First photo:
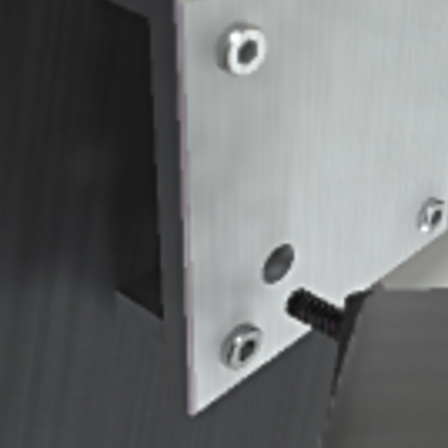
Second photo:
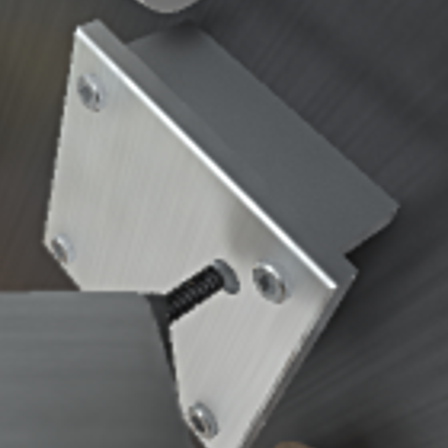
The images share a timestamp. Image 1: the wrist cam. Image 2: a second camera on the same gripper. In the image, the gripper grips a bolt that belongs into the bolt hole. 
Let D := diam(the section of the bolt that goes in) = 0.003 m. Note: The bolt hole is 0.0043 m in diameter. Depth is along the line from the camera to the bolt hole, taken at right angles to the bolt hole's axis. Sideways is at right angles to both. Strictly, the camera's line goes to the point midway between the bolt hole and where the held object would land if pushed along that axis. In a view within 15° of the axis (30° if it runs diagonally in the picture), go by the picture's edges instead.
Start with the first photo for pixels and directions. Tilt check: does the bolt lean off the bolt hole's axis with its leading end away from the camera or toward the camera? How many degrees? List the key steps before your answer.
If it were straight, the bolt would be seen about 58° from end-on
It's seen about 55° from end-on
Its tail end leans 58 - 55 = 3° toward the camera, so its leading end points away from the camera
Answer: away, 3°
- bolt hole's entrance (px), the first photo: x=278, y=264
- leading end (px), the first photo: x=294, y=301
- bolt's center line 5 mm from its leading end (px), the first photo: x=332, y=321
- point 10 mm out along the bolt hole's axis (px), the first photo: x=354, y=307
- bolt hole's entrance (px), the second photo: x=225, y=276
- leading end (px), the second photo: x=216, y=276
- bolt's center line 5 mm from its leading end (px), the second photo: x=181, y=300
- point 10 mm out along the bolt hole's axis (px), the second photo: x=156, y=321
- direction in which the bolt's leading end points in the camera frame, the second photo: [0.78, -0.39, 0.49]
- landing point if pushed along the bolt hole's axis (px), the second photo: x=234, y=264
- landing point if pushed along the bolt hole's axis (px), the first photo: x=274, y=289
